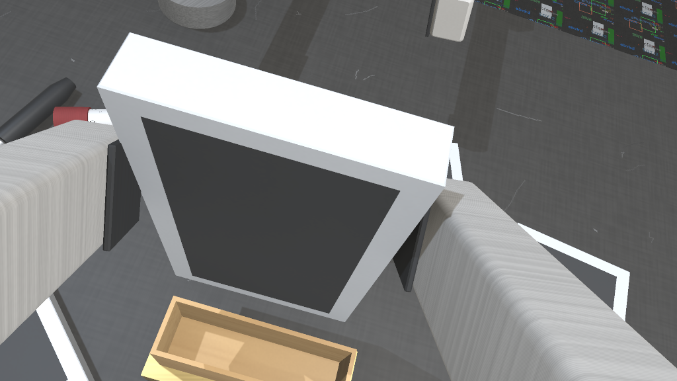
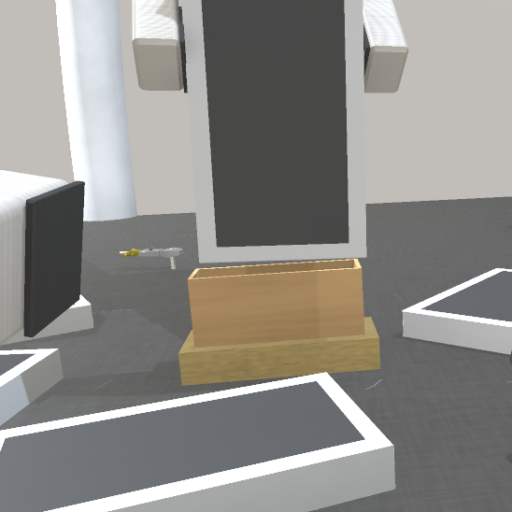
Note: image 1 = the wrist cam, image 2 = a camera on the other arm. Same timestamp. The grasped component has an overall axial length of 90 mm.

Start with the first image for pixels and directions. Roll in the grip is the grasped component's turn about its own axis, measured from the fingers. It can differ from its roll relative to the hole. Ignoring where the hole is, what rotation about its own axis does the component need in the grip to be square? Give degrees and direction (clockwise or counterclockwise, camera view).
8.2° counterclockwise
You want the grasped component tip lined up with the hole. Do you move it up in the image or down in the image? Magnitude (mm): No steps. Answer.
down, 19.5 mm
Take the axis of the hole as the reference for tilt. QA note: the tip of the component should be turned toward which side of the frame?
Left
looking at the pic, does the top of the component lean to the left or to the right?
left
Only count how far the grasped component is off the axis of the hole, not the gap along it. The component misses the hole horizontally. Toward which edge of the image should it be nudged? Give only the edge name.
left
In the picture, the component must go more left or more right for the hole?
More left
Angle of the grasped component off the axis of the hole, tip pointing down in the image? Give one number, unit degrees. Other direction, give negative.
+0.5
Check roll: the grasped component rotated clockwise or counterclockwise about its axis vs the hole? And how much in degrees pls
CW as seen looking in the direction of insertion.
counterclockwise, 0.5°
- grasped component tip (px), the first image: [266, 281]
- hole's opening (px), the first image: [257, 351]
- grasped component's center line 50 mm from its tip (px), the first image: [272, 215]
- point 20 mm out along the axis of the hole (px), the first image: [260, 339]
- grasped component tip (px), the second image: [284, 257]
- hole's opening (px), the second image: [276, 268]
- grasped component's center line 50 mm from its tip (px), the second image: [278, 99]
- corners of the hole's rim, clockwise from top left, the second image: [198, 269], [353, 259], [357, 267], [192, 278]
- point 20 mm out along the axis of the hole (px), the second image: [272, 212]
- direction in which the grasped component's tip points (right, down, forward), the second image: [0.01, 0.98, 0.20]
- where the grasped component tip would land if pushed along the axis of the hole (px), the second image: [286, 279]
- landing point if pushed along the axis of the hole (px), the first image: [264, 288]
